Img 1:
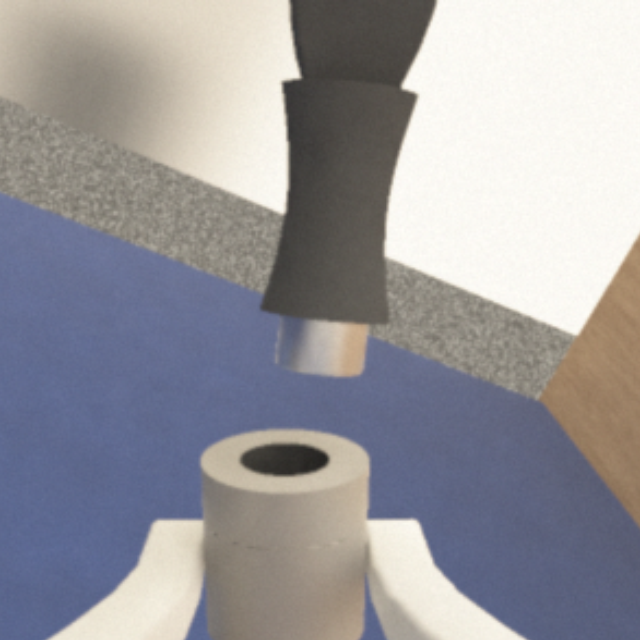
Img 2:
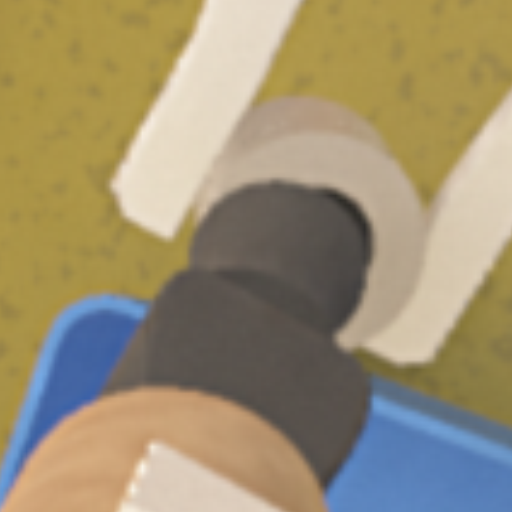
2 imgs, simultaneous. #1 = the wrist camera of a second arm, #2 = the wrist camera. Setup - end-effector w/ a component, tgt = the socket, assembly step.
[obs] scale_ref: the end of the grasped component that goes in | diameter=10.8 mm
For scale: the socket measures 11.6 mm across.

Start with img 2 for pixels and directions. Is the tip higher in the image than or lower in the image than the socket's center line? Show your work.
Tip at [285, 246], socket at [313, 246]
Gap along the axis ≈ 12.0 mm
Pushed straight in, it lands at [277, 221]
Its miss has a component of 24.7 px toward the top of the picture
Scale that way ≈ 10.51 px/mm
Offset = 24.7 / 10.51 = 2.4 mm
Final answer: Higher
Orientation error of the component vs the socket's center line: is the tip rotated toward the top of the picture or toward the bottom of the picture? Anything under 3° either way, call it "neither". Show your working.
Tip at [285, 246]
50 mm back along its center line: [205, 451]
If it were straight, that would be at [330, 392]
The difference has a component of 63.1 px toward the bottom of the picture
At about 13.89 px/mm, that's 63.1 / 13.89 = 4.5 mm
Its tail end leans asin(4.5 / 50) = 5° that way, so its tip points toward the top of the picture
Final answer: Up
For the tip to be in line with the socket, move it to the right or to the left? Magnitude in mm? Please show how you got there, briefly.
Tip at [285, 246], socket at [313, 246]
Gap along the axis ≈ 12.0 mm
Pushed straight in, it lands at [277, 221]
Its miss has a component of 36.7 px to the left
Scale that way ≈ 10.62 px/mm
Offset = 36.7 / 10.62 = 3.5 mm
Final answer: Right, 3.5 mm
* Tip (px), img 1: [318, 368]
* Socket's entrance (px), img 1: [284, 459]
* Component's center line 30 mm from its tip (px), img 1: [347, 108]
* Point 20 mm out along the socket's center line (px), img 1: [284, 303]
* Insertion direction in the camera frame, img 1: [0.01, 0.91, 0.42]
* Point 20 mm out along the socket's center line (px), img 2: [330, 292]
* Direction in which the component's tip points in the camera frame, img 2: [0.18, -0.40, 0.90]
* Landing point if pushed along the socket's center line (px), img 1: [317, 460]
